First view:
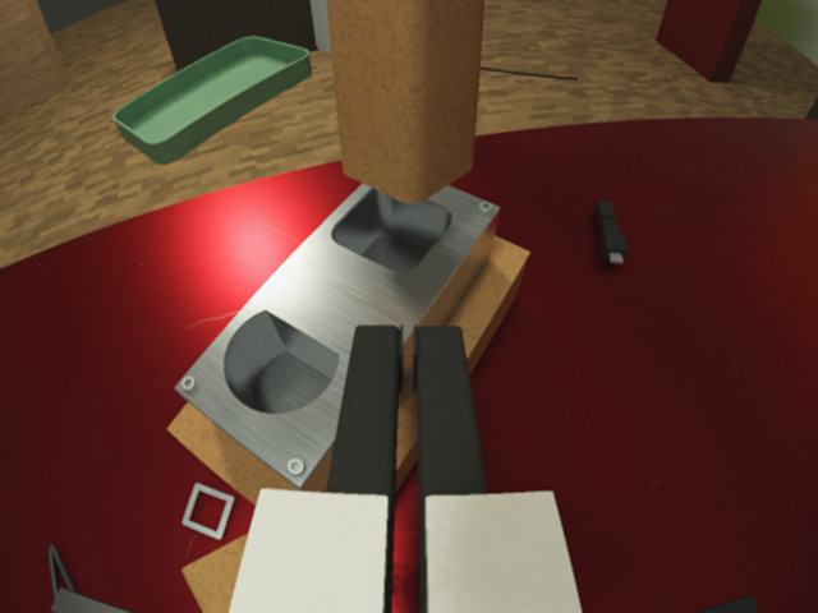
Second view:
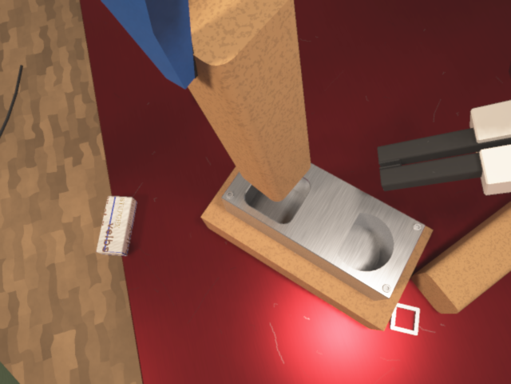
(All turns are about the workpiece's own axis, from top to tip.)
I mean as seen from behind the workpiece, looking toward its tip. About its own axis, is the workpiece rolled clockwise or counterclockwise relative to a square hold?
Clockwise

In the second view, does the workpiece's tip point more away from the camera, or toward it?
Away

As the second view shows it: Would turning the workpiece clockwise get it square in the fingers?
No
